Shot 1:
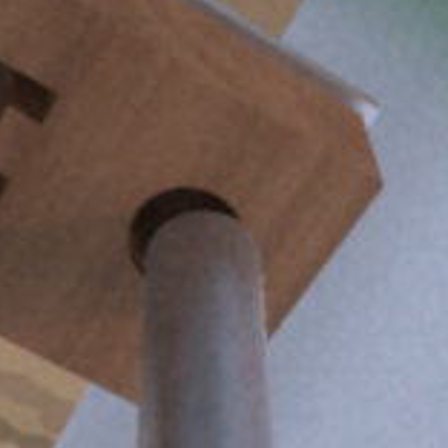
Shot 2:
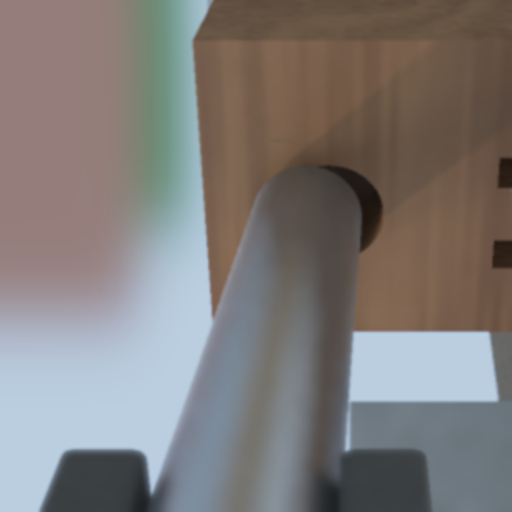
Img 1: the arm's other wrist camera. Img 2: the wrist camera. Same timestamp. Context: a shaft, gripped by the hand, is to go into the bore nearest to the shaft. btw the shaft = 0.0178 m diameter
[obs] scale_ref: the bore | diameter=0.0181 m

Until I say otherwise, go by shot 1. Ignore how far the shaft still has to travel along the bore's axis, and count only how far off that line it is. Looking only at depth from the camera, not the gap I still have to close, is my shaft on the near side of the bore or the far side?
It's on the far side.
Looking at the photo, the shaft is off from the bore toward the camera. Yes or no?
No
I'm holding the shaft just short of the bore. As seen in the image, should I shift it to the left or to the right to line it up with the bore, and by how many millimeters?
To the left, 2.6 mm
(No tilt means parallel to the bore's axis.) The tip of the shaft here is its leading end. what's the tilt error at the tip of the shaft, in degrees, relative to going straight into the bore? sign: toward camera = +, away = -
+5°
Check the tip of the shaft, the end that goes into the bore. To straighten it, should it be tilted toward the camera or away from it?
Away from it
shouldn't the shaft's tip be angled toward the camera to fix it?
no
